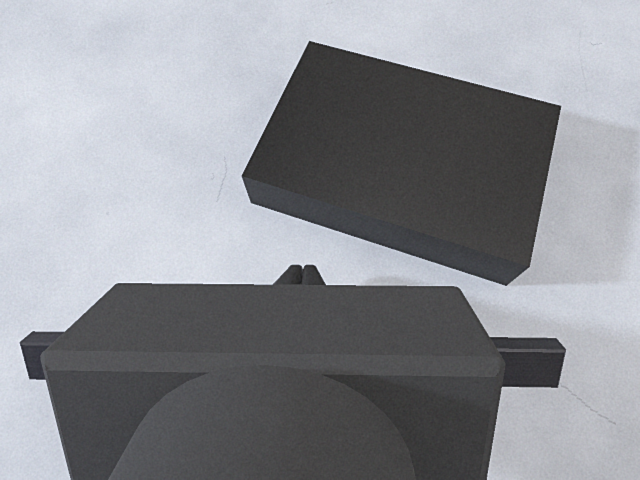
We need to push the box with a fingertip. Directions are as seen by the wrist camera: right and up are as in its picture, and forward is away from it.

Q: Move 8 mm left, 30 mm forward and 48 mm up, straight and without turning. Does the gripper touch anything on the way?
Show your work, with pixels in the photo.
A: Path of the gripper's tip: (303, 273) to (287, 155)
Height above the table: 14 mm to 4 mm
After 26 mm, a finger hits the box at (304, 206).
Answer: Yes.
